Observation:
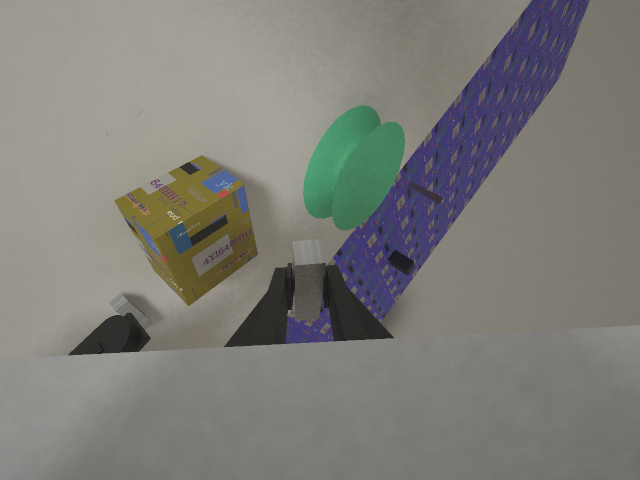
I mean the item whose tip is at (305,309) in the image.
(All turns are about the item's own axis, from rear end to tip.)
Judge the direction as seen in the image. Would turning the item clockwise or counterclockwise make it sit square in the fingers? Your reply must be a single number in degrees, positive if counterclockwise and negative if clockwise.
-5
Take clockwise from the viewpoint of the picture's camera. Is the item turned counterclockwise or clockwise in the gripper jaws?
counterclockwise
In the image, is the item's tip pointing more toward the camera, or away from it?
away
